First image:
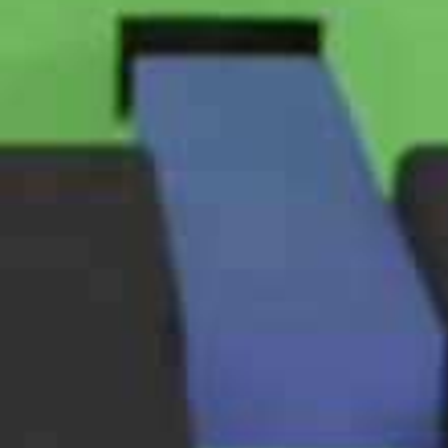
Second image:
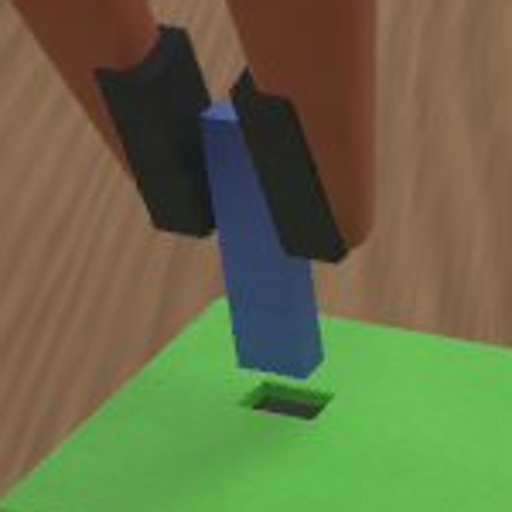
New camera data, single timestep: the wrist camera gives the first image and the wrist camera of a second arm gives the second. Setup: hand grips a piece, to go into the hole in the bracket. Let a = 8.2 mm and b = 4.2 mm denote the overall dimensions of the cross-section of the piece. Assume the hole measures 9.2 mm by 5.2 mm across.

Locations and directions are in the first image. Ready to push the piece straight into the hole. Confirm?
Yes. It's lined up and straight, so guide it straight in.
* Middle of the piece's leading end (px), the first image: (230, 104)
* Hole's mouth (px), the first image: (221, 74)
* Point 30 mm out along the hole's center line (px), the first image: (297, 333)
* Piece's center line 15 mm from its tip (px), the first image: (266, 230)
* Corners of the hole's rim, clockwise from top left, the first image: (118, 17), (328, 18), (324, 132), (116, 130)
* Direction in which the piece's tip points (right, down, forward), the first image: [0.02, -0.24, 0.97]
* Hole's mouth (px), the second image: (286, 399)
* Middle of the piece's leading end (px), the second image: (281, 363)
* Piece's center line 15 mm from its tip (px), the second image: (262, 240)
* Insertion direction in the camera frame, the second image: [0.11, 0.89, 0.44]
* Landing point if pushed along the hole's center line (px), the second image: (286, 399)
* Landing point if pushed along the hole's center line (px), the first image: (221, 74)
